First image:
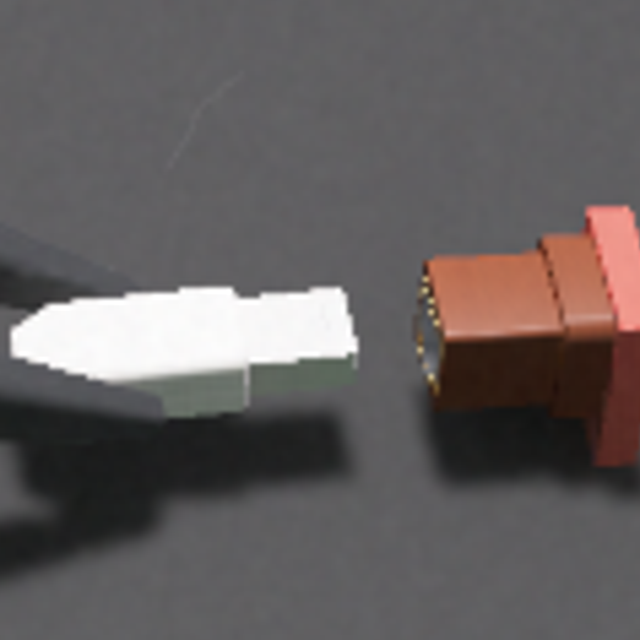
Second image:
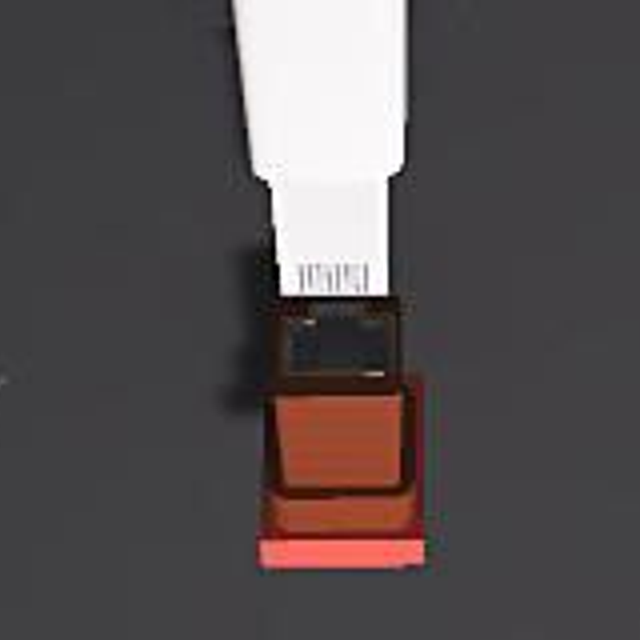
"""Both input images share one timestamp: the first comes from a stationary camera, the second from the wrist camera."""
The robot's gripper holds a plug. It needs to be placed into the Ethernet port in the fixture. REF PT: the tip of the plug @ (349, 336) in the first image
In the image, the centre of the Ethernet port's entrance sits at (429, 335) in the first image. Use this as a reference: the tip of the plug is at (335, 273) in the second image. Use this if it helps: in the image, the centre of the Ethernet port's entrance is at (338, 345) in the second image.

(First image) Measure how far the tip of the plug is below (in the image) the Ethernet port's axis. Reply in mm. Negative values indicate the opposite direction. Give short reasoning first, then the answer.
Tip at (349, 336), Ethernet port at (429, 335)
Gap along the axis ≈ 11.1 mm
Pushed straight in, it lands at (430, 331)
Its miss has a component of 3.8 px toward the top of the picture
Scale that way ≈ 7.41 px/mm
Offset = 3.8 / 7.41 = 0.5 mm
Answer: -0.5

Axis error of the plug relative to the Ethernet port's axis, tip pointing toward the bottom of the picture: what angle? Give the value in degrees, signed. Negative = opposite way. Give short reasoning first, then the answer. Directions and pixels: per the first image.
Tip at (349, 336)
30 mm back along its center line: (128, 359)
If it were straight, that would be at (128, 350)
The difference has a component of 9.5 px toward the bottom of the picture
At about 7.47 px/mm, that's 9.5 / 7.47 = 1.3 mm
Its back end leans asin(1.3 / 30) = 2° that way, so its tip points toward the top of the picture
Answer: -2

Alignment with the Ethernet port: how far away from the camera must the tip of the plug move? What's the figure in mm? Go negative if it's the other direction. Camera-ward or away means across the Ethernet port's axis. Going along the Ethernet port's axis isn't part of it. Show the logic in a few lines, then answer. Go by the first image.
The first image: tip at (349, 336), Ethernet port at (429, 335)
The second image: tip at (335, 273), Ethernet port at (338, 345)
Let g be the gap along the axis, d the offset away from the first image's camera, and s the offset downward in the first image
s ≈ -0.5 mm
In the first image it looks 10.8 mm out along the axis: 0.98 g + 0.2 d = 10.8
In the second image it looks 0.0 mm across the axis (right is positive): 0.71 d - 0.71 s = 0.0
Solving: g = 11.1 mm, d = -0.5 mm
Answer: 0.5

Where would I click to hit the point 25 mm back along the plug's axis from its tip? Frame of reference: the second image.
(323, 36)

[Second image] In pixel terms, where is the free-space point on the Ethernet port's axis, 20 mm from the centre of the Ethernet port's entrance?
(332, 197)

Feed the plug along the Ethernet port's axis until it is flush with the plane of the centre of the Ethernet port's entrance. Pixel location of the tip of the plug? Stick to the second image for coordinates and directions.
(338, 350)

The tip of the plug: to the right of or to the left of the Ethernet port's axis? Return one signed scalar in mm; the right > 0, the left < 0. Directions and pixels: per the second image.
0.0
